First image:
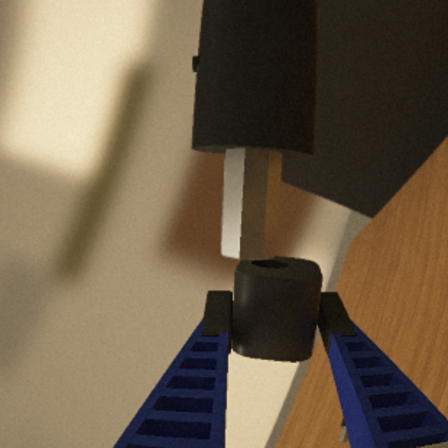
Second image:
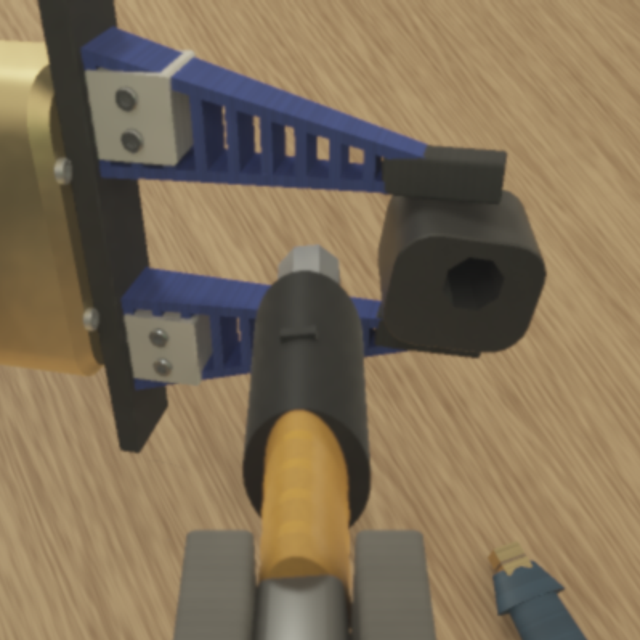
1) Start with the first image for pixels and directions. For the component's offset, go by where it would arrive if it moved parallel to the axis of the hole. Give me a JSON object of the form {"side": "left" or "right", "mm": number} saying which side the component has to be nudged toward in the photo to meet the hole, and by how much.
{"side": "right", "mm": 5.6}

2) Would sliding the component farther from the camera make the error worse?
No
